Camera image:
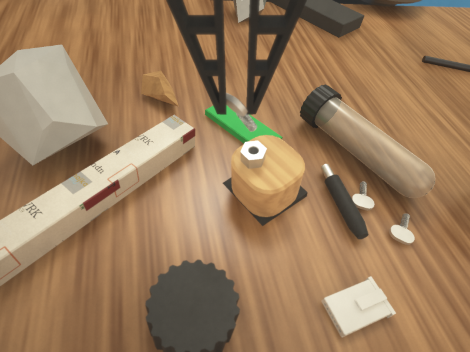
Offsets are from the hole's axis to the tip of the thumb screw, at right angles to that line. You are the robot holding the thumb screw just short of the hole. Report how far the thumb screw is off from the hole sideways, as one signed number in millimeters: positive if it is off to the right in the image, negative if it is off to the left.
-0.8 mm

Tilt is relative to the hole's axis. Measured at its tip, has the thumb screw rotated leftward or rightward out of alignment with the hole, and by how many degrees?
Rightward, 31°

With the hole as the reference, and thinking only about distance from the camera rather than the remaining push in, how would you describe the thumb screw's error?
Closer to the camera than the target

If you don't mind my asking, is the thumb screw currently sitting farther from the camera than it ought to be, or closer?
closer
